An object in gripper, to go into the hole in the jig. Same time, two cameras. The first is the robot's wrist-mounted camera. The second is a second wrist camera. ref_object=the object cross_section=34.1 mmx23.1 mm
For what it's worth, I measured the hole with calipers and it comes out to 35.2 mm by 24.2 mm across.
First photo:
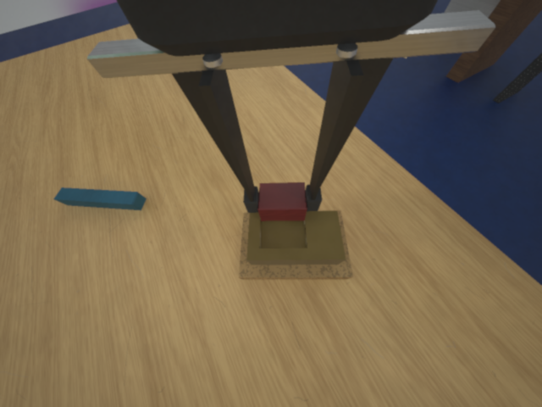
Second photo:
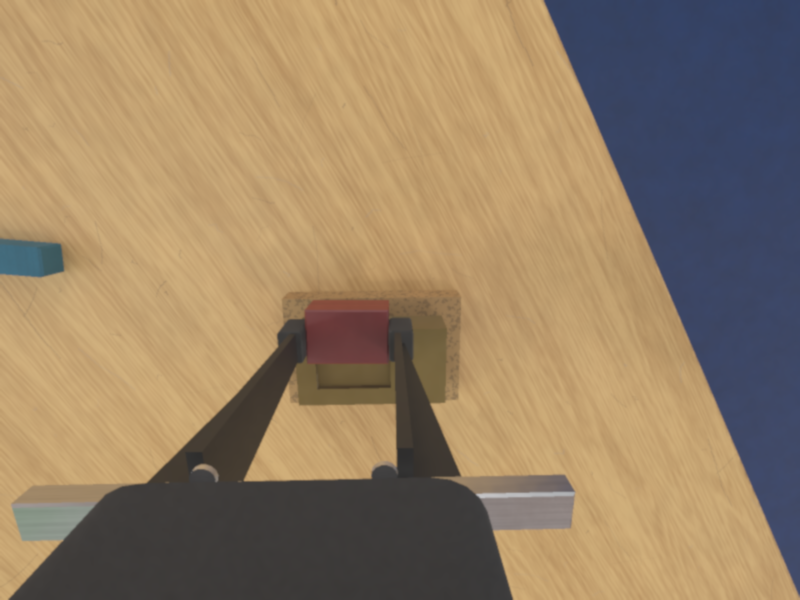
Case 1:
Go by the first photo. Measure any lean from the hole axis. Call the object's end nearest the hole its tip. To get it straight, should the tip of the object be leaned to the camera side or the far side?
Lean it 2° to the far side.
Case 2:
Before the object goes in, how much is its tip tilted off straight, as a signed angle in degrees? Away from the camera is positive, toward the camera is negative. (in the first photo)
-2°
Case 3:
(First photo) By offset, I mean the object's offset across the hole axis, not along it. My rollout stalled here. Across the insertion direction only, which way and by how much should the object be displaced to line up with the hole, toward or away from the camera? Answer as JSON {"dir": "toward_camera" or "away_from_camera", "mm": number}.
{"dir": "toward_camera", "mm": 20.3}
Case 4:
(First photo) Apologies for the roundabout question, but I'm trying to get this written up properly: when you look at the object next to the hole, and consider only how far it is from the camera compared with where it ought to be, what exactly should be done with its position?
Move it closer to the camera
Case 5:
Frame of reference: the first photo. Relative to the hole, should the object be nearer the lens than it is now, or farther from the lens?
Nearer
